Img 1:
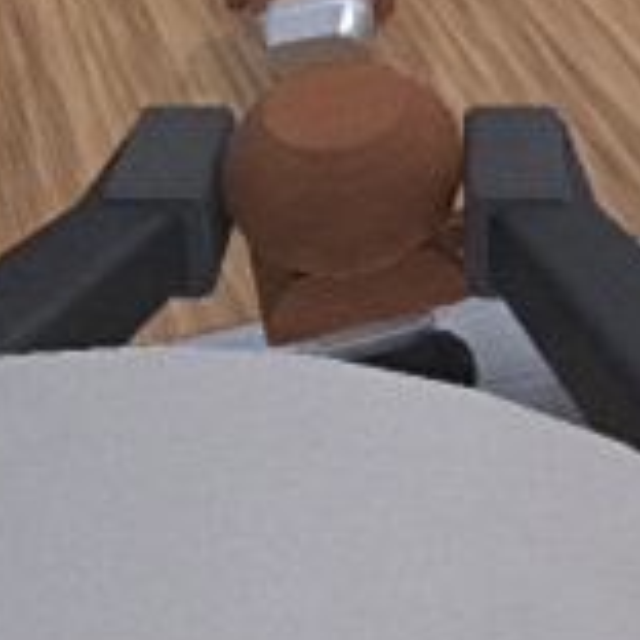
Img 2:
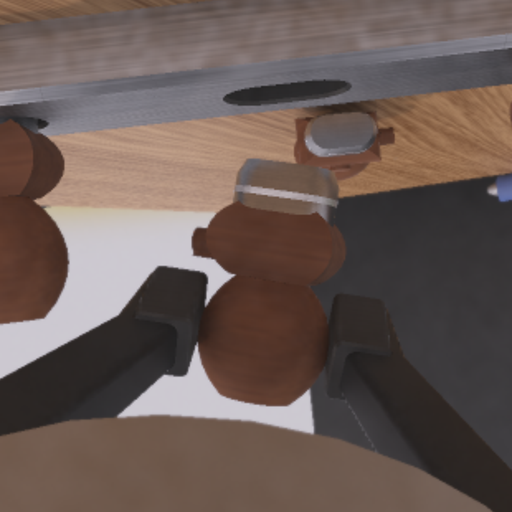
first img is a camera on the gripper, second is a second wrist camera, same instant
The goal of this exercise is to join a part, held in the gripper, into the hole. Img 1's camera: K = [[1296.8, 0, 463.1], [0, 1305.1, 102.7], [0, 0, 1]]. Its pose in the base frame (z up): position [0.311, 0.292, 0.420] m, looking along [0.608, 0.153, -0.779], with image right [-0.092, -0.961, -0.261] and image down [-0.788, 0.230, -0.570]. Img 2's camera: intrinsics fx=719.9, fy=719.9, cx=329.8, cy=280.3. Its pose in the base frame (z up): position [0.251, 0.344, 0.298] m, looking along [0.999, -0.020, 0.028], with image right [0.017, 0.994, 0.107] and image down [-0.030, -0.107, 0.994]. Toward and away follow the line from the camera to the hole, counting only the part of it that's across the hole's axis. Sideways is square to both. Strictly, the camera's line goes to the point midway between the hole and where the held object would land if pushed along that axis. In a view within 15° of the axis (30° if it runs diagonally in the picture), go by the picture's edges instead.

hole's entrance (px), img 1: (389, 387)
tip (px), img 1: (364, 322)
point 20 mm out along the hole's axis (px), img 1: (339, 320)
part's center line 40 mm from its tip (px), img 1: (340, 137)
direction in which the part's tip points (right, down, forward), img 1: [0.00, 0.61, 0.80]
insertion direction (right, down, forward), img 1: [0.26, 0.57, 0.78]
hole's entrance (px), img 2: (287, 93)
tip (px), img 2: (290, 166)
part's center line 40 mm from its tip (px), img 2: (258, 369)
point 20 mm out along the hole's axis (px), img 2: (299, 198)
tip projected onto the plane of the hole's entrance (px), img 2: (283, 97)
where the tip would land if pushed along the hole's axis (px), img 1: (395, 365)
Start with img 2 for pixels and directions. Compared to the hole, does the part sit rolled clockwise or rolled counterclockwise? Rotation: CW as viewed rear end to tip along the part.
counterclockwise
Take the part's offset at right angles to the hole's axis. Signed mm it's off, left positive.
0.9 mm
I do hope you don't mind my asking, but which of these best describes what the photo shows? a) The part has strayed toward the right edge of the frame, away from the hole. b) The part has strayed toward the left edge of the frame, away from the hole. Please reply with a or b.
b
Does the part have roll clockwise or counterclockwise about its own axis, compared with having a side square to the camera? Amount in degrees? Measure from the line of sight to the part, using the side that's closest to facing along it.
counterclockwise, 15°
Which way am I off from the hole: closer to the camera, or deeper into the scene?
Deeper into the scene.
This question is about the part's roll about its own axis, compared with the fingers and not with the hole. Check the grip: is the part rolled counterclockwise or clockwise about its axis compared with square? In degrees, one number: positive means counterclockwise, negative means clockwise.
+15
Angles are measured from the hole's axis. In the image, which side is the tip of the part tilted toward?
Right
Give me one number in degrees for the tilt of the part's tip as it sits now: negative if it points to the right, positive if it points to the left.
-15°
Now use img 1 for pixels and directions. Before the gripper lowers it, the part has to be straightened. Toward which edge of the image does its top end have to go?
Left
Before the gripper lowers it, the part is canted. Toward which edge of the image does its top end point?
Right
